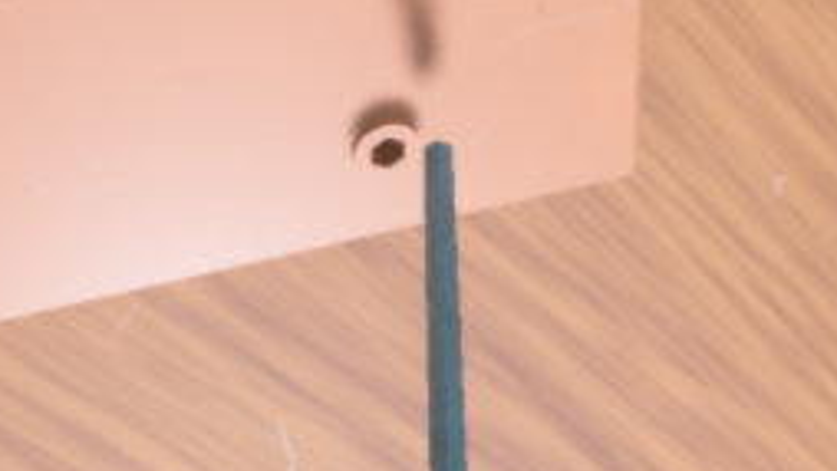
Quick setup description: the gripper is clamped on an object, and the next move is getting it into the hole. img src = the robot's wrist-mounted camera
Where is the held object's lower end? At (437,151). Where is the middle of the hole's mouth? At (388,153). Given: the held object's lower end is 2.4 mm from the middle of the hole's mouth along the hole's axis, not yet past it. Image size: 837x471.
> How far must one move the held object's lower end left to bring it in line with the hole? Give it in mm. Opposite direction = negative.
5
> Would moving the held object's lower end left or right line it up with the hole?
left
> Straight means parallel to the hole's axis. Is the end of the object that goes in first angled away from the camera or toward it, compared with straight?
away
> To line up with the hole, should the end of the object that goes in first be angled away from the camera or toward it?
toward
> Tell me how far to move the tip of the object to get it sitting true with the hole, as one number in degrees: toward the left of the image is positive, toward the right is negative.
13°
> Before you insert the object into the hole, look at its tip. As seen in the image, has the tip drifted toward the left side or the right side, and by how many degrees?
The right side, 13 degrees
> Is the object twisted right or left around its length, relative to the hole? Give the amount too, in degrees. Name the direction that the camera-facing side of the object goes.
Unclear from this view: probably between 19° left and 11° right. I'd look again from closer, or from another side.
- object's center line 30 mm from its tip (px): (446,414)
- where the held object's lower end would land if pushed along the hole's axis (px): (431,135)
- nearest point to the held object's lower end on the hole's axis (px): (393,169)
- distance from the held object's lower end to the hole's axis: 5 mm
